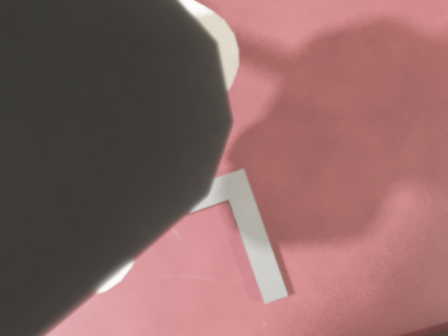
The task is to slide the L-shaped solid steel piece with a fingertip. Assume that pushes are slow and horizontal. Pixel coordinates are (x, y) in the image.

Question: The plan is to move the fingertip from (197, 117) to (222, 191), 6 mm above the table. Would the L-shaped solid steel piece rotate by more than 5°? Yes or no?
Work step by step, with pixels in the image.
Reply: In the image, it goes mostly down.
The center of mass is at (234, 223).
The push's line passes through the center of mass.
Pushing down, through the center of mass, slides it with almost no turn.
Answer: No
